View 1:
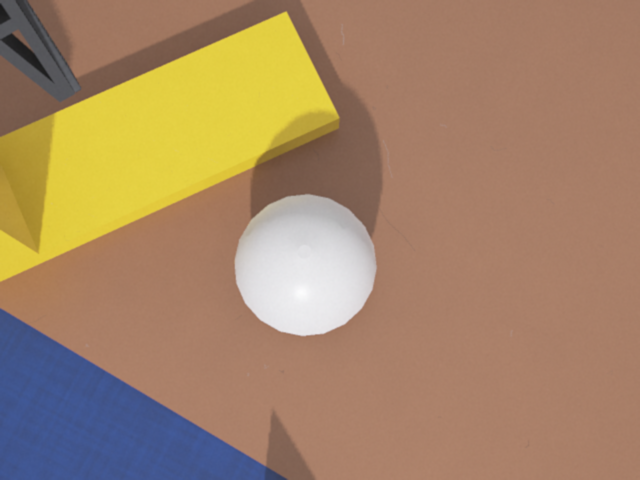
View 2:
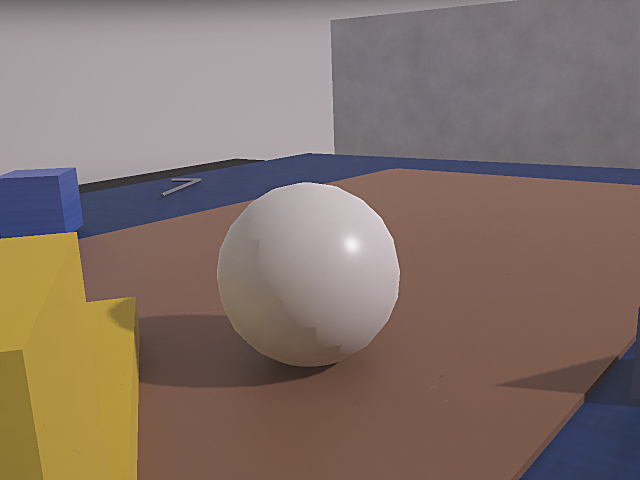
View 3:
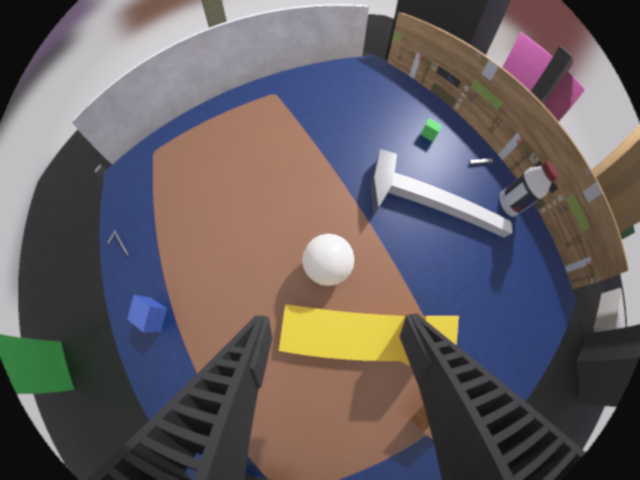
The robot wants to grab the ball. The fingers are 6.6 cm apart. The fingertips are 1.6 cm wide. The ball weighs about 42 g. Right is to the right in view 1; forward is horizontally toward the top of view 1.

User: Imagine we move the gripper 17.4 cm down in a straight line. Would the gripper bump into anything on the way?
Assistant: Yes.
